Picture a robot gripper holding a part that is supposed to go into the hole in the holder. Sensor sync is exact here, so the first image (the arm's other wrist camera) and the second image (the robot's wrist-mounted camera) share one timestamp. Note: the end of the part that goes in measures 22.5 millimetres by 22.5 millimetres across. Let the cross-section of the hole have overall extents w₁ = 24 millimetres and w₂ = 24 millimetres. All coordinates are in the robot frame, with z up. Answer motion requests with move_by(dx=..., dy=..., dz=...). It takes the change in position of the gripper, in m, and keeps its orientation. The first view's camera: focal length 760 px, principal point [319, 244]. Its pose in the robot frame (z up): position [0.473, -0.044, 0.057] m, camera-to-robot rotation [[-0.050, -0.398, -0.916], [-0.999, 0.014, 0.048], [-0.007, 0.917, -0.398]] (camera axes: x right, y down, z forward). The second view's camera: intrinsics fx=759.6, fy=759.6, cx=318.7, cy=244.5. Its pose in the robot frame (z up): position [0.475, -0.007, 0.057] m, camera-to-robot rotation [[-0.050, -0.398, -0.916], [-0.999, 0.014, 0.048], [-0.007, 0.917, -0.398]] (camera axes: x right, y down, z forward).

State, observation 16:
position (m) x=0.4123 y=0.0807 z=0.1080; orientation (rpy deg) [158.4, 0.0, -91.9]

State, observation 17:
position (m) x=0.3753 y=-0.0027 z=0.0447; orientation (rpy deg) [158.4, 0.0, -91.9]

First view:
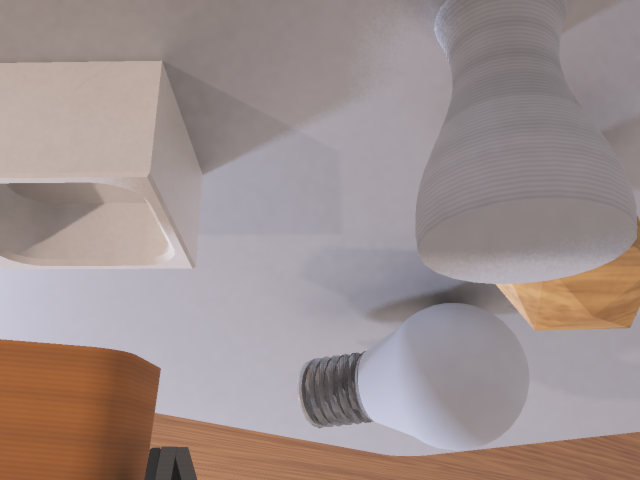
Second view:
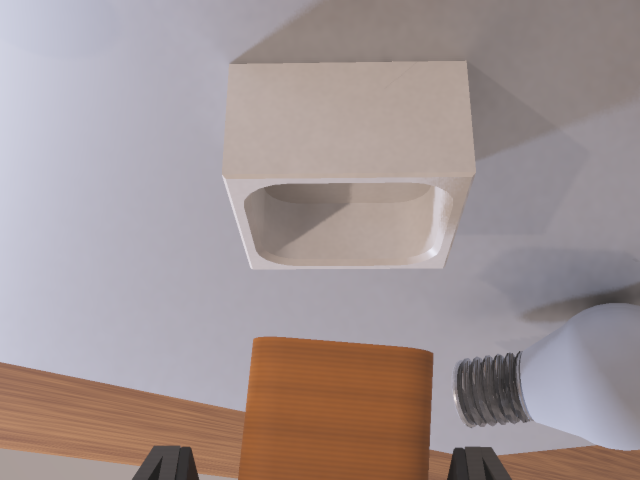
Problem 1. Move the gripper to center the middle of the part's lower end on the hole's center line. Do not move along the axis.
move_by(dx=0.0081, dy=-0.0010, dz=0.0000)
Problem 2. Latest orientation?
[158.4, 0.0, -91.9]
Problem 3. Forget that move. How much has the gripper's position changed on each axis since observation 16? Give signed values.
x=-0.0370 y=-0.0834 z=-0.0633
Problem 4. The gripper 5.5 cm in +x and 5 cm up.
move_by(dx=0.0550, dy=0.0000, dz=0.0500)
